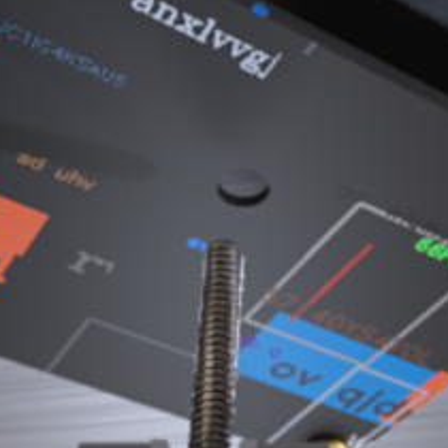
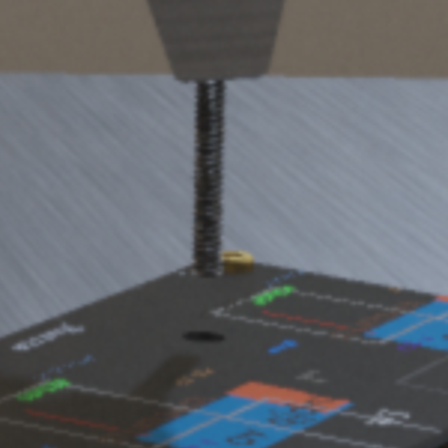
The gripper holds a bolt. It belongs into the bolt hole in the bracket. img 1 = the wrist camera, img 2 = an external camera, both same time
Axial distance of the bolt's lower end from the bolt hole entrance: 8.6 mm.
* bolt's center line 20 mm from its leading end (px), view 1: (211, 415)
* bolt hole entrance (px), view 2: (203, 336)
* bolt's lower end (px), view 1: (224, 252)
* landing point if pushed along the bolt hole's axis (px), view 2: (203, 340)
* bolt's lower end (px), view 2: (207, 273)
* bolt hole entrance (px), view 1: (243, 189)
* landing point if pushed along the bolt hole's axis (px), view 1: (226, 188)
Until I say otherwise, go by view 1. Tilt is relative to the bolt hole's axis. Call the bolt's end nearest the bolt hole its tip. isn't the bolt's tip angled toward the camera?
no
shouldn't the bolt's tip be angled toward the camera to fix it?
yes
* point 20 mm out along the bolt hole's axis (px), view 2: (211, 180)
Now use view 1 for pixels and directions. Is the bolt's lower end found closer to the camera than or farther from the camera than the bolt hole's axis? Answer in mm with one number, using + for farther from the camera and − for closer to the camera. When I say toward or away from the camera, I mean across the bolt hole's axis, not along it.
-0.1
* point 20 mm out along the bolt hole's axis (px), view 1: (239, 345)
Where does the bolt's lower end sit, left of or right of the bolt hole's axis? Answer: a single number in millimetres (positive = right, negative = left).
-1.7
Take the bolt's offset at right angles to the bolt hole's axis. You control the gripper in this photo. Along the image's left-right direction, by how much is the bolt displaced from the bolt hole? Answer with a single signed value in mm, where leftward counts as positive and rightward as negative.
+1.7 mm
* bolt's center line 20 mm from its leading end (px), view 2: (210, 115)
